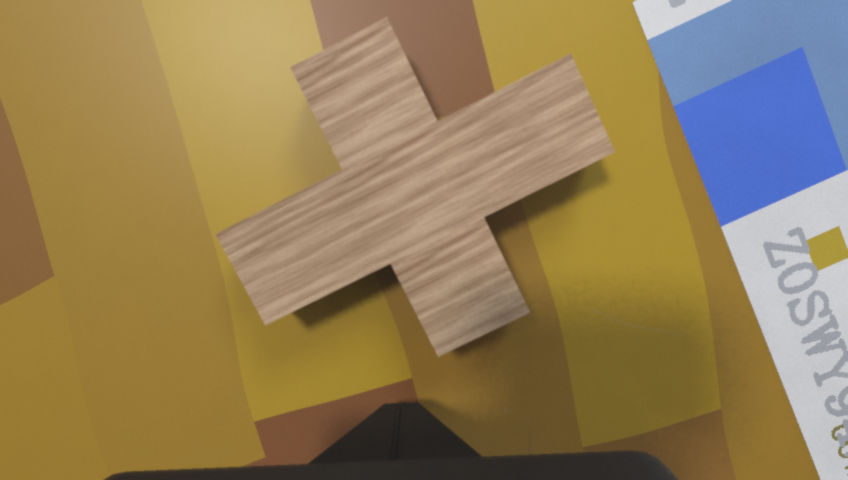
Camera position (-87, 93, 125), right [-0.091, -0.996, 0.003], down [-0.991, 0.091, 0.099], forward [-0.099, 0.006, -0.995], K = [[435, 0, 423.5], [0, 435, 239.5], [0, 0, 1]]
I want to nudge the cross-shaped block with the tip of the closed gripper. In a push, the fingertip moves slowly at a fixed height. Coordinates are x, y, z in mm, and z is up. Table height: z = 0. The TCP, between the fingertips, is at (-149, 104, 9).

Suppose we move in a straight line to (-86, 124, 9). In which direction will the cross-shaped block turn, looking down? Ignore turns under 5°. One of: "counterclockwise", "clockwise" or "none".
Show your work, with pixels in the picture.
The push goes from (402, 420) to (305, 203).
In the picture, it goes mostly up.
The center of mass is at (414, 193).
The push's line passes left of the center of mass.
Pushing up, left of the center of mass, turns it clockwise.
Answer: clockwise
